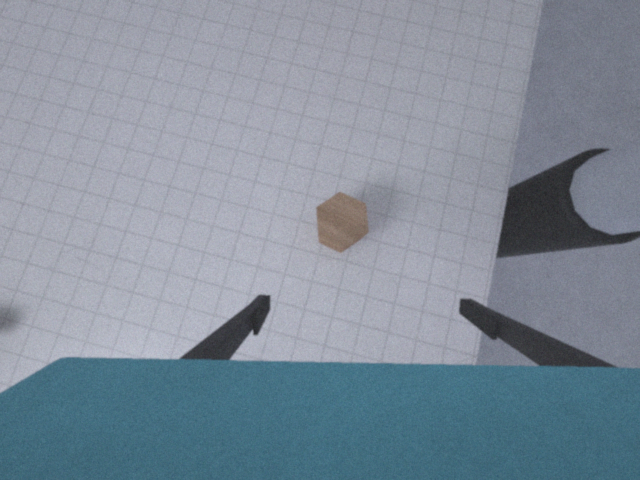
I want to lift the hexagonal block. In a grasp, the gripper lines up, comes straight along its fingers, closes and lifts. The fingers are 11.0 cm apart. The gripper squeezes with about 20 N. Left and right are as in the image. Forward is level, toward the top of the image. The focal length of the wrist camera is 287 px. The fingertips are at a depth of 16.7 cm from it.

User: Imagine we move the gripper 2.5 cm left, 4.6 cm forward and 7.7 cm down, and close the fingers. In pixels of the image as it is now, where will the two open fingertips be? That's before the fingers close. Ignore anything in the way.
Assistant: (258, 240) and (384, 243)

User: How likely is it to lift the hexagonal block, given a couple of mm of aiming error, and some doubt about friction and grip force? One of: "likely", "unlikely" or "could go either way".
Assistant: unlikely
